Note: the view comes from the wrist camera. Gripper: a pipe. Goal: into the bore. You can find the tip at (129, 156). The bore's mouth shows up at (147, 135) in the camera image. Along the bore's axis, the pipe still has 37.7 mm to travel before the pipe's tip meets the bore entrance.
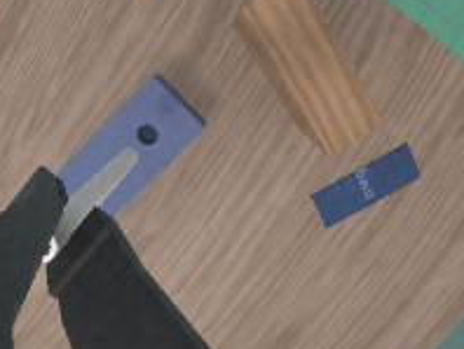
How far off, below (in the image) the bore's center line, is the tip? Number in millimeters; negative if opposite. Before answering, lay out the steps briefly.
Tip at (129, 156), bore at (147, 135)
Gap along the axis ≈ 37.7 mm
Pushed straight in, it lands at (143, 141)
Its miss has a component of 6.9 px down in the image
Scale that way ≈ 2.3 px/mm
Offset = 6.9 / 2.3 = 3.0 mm
Answer: 3.0

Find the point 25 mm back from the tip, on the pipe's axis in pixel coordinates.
(116, 169)

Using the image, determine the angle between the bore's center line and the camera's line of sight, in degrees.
11

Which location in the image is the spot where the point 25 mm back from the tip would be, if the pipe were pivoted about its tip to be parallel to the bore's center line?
(116, 169)
